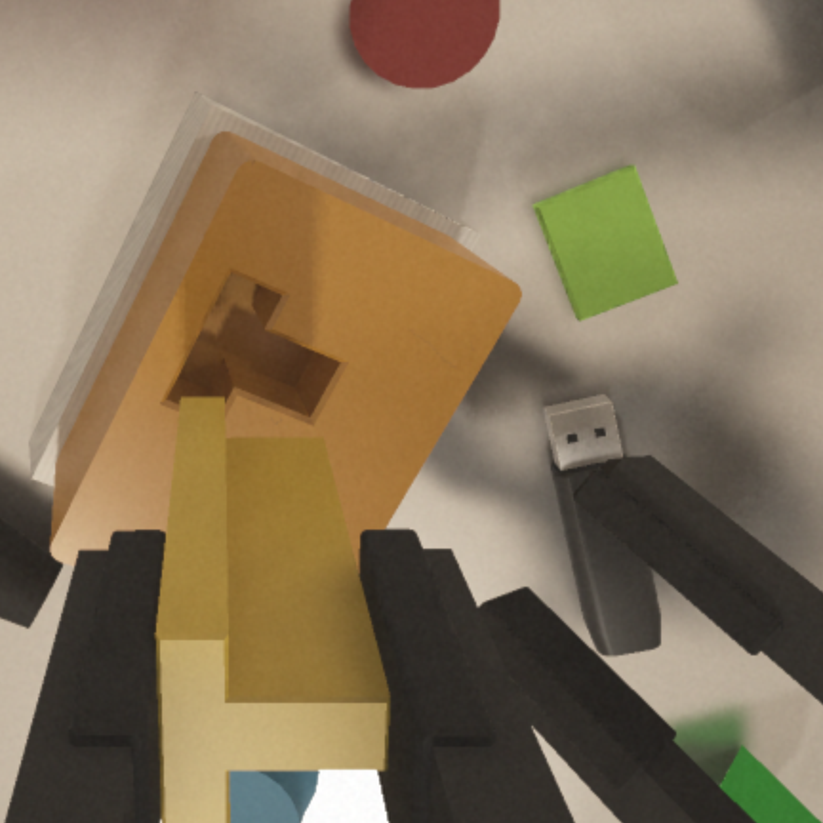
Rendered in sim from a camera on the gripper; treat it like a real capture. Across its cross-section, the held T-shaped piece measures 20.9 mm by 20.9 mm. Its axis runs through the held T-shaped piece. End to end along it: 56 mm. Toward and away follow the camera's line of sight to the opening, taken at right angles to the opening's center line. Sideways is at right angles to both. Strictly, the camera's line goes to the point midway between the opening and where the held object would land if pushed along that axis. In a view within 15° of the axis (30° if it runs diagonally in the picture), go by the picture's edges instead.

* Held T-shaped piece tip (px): (252, 461)
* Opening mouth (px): (263, 366)
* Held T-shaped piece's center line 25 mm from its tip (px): (259, 552)
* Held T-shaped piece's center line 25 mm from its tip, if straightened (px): (286, 561)
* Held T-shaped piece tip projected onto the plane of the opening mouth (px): (236, 414)
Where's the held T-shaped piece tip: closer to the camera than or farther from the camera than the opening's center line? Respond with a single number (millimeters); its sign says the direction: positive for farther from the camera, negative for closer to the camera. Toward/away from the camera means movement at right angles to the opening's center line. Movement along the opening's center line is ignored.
6.3
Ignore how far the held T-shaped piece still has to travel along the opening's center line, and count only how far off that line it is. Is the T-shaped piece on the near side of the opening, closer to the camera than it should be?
No
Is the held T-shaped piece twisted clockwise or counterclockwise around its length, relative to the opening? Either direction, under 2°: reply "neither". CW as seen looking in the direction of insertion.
Counterclockwise
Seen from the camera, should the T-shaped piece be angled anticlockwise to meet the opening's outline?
No
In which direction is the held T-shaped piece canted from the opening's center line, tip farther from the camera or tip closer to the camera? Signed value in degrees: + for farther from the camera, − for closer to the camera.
6
